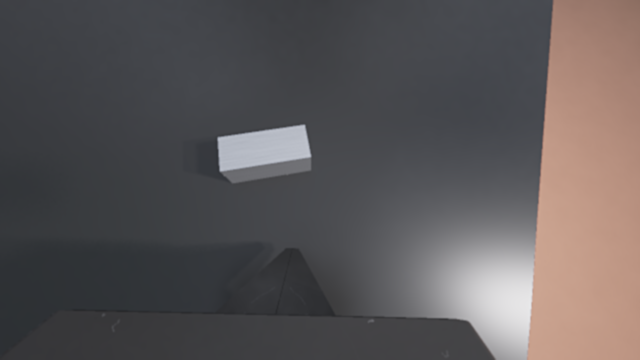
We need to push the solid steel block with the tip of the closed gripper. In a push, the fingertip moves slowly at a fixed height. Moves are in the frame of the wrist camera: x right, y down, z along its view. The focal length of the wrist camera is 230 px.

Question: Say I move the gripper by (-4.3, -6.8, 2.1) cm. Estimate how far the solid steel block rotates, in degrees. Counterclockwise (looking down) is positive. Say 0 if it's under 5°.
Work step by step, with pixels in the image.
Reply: The push goes from (292, 250) to (229, 132).
In the image, it goes mostly up.
The center of mass is at (267, 155). Projected to the push's height, it's at (266, 151).
The push's line passes left of the center of mass.
Pushing up, left of the center of mass, turns it clockwise.
Answer: -47

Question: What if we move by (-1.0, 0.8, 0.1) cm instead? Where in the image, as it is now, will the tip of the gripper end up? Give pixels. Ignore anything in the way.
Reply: (274, 265)
